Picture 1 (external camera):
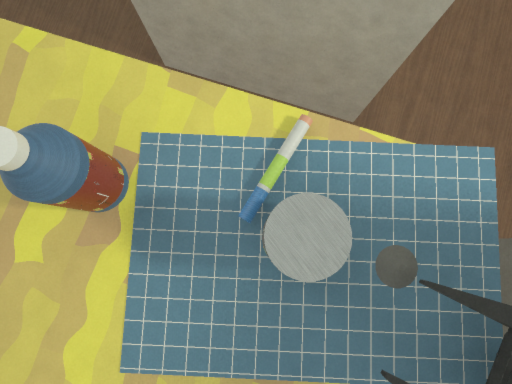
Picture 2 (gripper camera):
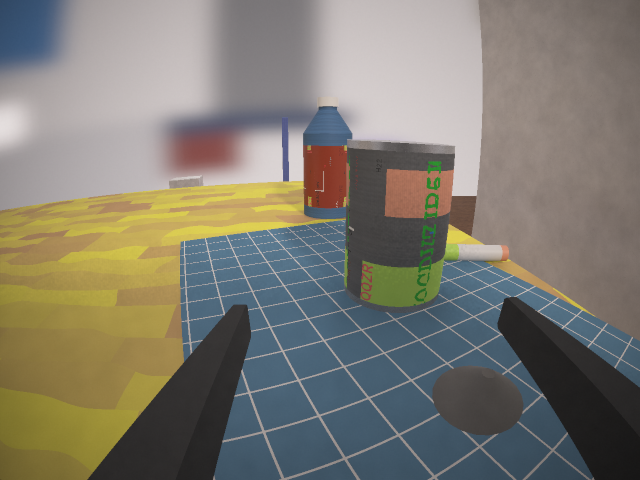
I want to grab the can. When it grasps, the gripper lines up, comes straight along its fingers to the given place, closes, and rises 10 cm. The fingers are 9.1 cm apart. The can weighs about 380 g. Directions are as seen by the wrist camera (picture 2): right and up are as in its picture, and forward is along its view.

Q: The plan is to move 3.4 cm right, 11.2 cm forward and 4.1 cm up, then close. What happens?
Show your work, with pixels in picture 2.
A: Open fingertips: (334, 219) and (459, 220)
Their height above the table: 5.6 cm
Way in: clear.
The fingers overlap it by 3.1 cm from their tips.
Width at the pads: 7.2 cm
Once gripped, the pads press on it about 10° from head-on.
Weight: about 380 g
Center of mass: (397, 219)
The pads can hold that.
Answer: It's held firmly, and lifts cleanly.
